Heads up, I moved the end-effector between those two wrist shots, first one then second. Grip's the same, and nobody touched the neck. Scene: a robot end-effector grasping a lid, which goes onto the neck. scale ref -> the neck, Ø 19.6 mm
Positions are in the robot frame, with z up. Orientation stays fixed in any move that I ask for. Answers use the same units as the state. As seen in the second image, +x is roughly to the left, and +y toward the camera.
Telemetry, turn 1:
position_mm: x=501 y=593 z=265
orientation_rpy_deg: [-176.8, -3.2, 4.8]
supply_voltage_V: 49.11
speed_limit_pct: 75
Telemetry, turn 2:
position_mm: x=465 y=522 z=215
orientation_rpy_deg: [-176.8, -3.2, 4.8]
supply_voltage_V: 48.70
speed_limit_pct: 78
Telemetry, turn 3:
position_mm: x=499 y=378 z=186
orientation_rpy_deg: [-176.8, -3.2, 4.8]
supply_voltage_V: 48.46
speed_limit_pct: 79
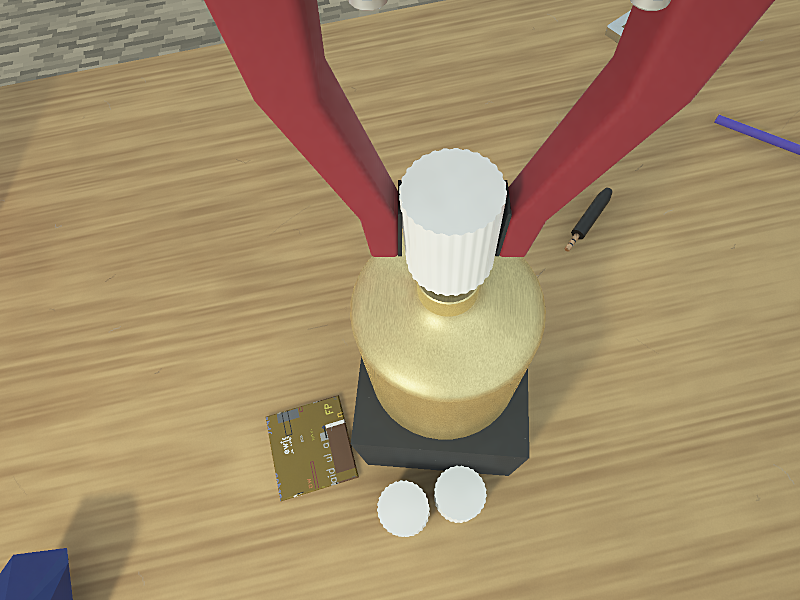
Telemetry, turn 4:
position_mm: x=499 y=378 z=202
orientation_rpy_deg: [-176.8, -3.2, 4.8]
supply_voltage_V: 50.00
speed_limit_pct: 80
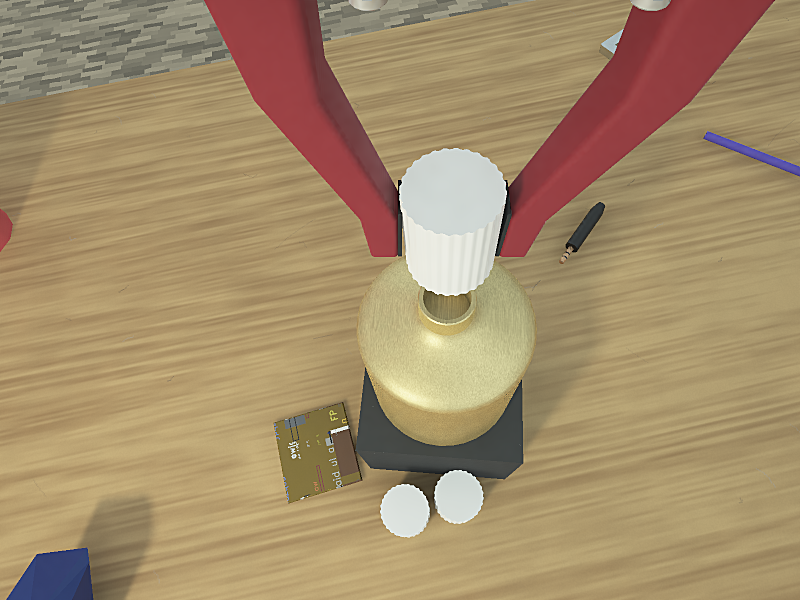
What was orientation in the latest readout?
[-176.8, -3.2, 4.8]

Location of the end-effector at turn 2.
x=465 y=522 z=215

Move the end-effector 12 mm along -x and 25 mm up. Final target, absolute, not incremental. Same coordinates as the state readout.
x=487 y=378 z=227

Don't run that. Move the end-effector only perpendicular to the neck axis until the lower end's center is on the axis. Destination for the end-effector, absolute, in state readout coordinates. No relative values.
x=499 y=378 z=202
